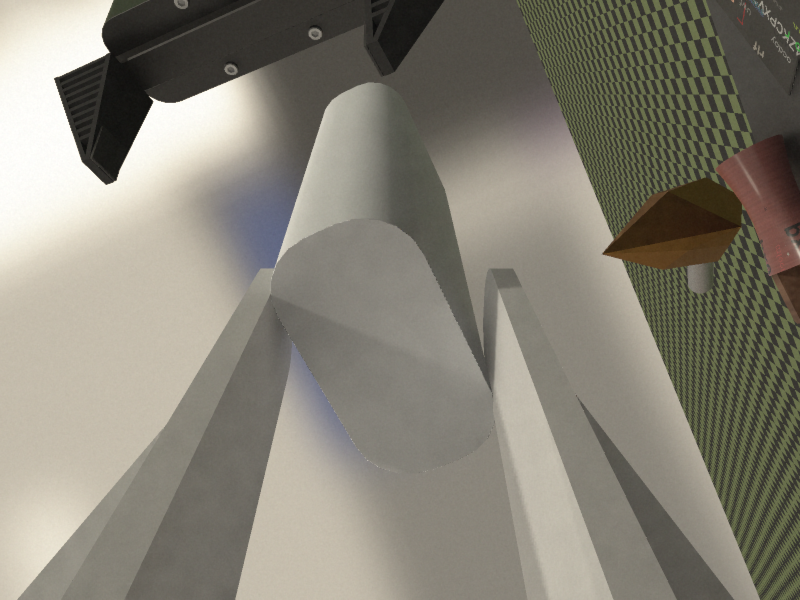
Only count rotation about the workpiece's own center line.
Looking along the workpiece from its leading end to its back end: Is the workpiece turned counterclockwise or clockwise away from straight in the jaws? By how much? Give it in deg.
Clockwise, 24.9 deg
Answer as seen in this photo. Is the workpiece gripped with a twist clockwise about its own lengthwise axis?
No
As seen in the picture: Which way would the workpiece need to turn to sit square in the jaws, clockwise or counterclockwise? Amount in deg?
Clockwise, 24.9 deg
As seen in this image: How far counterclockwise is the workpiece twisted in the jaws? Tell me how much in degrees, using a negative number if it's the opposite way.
24.9
